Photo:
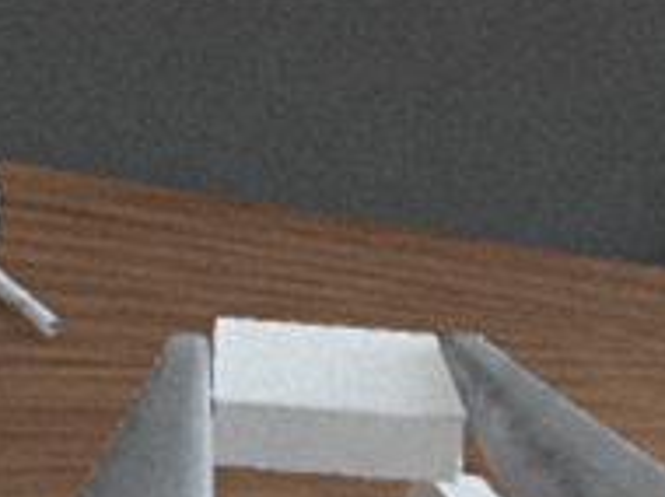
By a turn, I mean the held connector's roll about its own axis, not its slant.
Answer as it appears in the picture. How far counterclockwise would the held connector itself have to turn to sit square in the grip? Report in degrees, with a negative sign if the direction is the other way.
+4
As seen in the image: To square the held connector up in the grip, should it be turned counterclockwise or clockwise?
Counterclockwise
